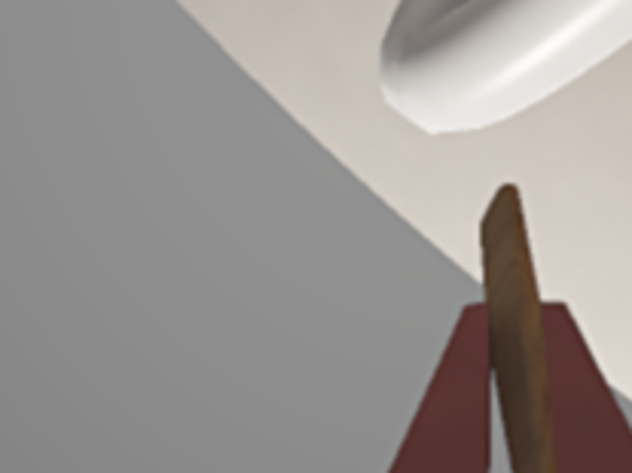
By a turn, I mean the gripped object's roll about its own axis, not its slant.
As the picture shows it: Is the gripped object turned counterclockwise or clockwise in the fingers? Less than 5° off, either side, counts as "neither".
Clockwise
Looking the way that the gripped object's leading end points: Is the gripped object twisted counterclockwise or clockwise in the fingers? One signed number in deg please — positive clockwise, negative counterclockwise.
28.2
